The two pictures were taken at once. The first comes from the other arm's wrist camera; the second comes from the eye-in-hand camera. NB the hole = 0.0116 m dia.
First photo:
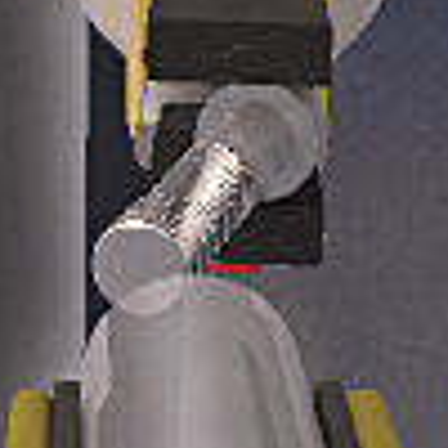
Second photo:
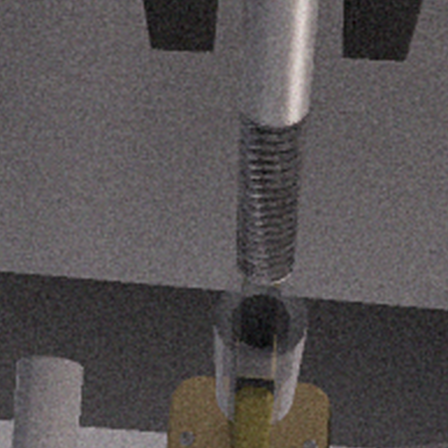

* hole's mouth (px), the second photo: (261, 316)
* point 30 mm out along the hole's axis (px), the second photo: (268, 232)
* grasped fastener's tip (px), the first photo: (138, 269)
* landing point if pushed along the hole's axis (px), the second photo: (259, 334)
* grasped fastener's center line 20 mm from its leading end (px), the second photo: (271, 161)

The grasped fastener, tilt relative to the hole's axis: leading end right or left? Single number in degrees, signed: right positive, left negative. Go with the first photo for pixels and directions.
-18.4

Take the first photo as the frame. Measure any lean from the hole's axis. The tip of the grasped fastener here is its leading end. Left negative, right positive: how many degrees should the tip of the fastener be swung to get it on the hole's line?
18.4°
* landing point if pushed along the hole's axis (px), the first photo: (146, 379)
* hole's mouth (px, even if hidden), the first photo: (191, 377)
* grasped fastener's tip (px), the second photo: (264, 265)
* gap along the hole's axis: 25.9 mm
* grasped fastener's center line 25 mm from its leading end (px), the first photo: (205, 196)

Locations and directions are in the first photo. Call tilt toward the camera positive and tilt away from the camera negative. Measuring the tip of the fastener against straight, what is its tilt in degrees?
+2.9°
